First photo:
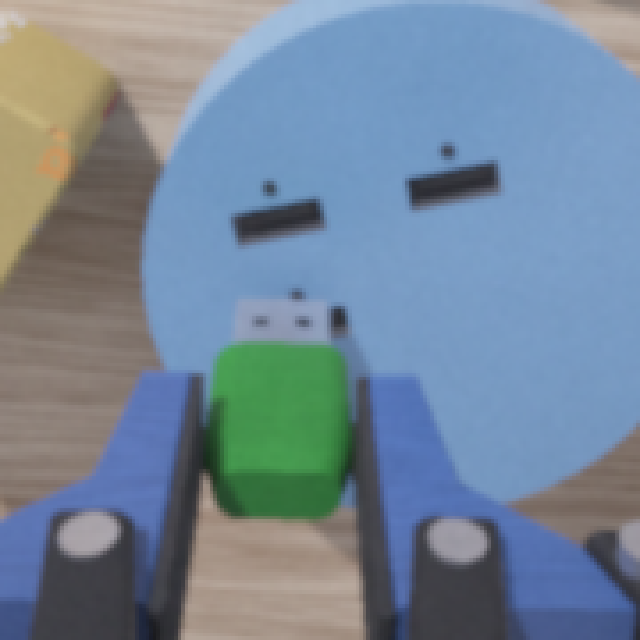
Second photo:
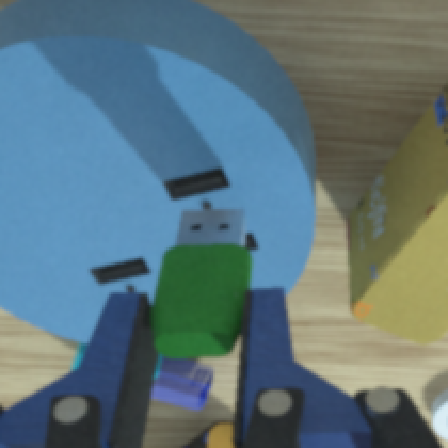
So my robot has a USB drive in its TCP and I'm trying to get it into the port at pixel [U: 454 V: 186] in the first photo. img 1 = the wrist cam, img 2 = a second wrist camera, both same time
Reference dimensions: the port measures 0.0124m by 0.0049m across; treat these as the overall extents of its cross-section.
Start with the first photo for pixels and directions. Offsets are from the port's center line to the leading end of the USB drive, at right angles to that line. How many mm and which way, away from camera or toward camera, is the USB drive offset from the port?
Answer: 13 mm away from the camera.

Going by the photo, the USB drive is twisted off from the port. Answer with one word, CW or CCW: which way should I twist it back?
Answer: CCW

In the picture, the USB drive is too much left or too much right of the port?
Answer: Too much left

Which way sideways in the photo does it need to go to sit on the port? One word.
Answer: right

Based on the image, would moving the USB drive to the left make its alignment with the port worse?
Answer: Yes
